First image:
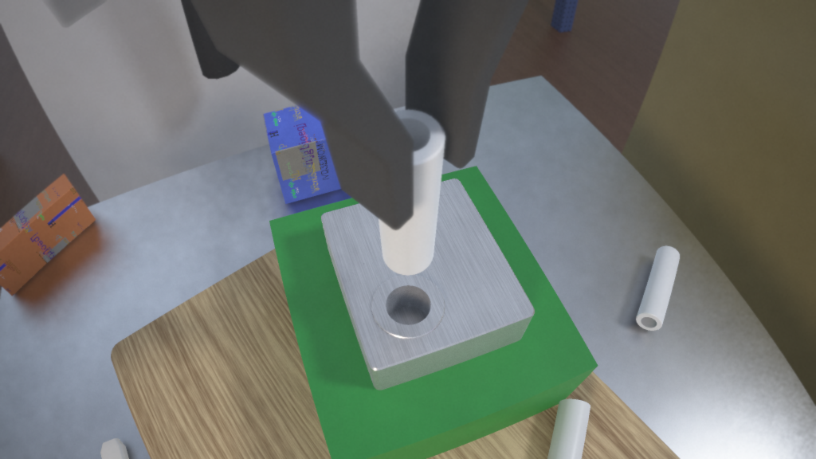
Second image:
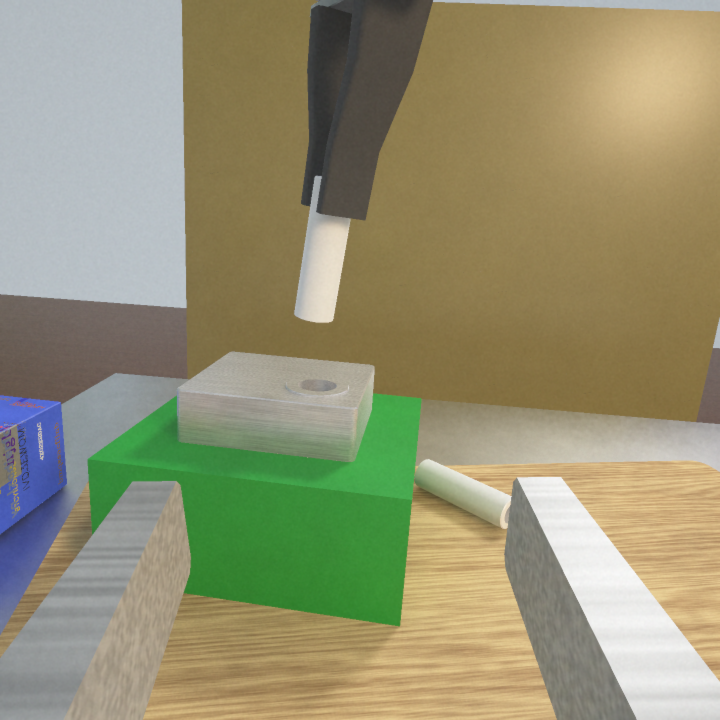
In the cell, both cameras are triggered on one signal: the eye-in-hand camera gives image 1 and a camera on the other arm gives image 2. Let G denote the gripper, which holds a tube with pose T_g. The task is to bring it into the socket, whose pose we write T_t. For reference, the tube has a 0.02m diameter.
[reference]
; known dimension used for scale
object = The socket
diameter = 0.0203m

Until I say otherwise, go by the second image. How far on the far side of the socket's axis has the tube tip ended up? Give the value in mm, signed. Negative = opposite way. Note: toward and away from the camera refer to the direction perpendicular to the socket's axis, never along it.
1.7
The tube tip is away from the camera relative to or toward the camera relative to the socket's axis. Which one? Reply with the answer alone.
away
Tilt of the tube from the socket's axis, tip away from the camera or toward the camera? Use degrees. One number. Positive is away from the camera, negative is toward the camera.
4.5
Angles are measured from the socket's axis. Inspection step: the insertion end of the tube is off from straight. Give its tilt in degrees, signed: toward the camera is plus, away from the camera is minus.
-4.5°
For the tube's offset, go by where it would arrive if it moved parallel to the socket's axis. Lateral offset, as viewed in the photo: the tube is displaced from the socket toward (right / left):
Left
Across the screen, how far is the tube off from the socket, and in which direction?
3.4 mm to the left
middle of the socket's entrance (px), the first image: (408, 304)
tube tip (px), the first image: (408, 251)
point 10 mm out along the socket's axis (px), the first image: (408, 293)
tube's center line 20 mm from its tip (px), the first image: (407, 225)
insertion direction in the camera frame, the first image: [-0.01, 0.62, 0.79]
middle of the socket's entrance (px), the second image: (317, 385)
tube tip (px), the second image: (313, 316)
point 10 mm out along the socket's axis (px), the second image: (318, 366)
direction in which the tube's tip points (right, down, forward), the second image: [-0.18, 0.93, 0.32]
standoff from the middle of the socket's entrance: 36.0 mm
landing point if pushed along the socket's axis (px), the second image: (310, 383)
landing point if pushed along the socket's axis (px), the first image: (407, 297)
